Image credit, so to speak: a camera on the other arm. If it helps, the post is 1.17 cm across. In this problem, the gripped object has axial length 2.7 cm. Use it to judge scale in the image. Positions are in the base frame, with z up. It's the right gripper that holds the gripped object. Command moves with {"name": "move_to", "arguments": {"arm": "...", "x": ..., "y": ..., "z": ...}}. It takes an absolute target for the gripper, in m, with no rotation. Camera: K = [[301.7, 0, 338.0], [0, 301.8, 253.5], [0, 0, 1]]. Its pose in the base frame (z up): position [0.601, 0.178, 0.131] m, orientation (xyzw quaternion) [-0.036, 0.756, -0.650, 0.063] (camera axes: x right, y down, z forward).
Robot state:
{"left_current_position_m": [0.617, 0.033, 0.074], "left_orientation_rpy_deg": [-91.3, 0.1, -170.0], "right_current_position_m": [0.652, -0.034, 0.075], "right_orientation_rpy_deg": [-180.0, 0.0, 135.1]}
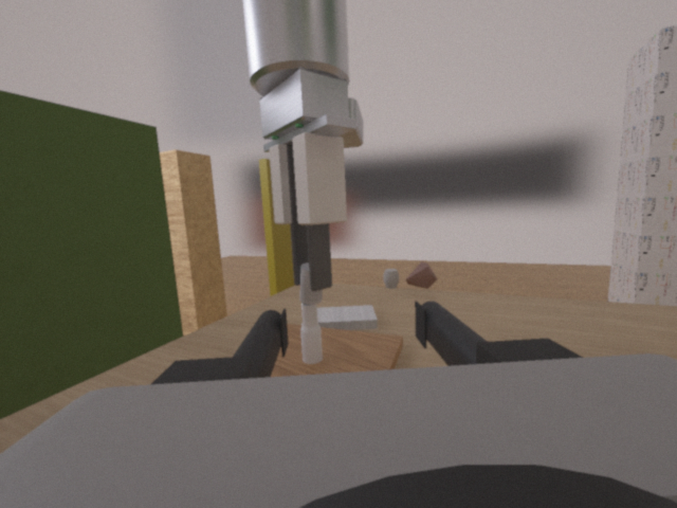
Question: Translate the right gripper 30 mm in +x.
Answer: {"name": "move_to", "arguments": {"arm": "right", "x": 0.682, "y": -0.034, "z": 0.075}}
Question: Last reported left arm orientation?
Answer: [-91.3, 0.1, -170.0]
